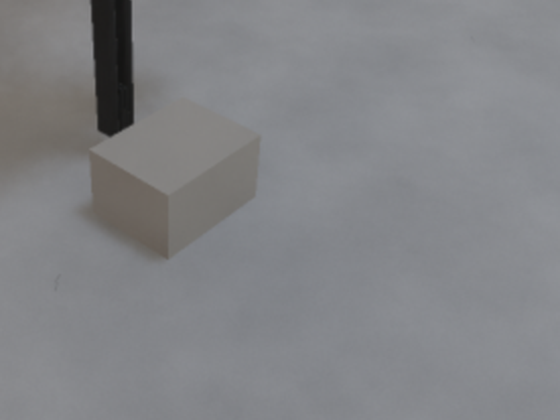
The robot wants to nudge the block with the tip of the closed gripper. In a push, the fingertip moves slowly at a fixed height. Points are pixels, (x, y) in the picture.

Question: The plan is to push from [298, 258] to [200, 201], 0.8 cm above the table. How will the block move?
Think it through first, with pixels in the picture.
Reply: In the picture, it goes mostly left.
The center of mass is at [175, 173]. Projected to the push's height, it's at [175, 188].
The push's line passes through the center of mass.
Pushing left, through the center of mass, slides it with almost no turn.
Answer: It slides along with almost no turn.
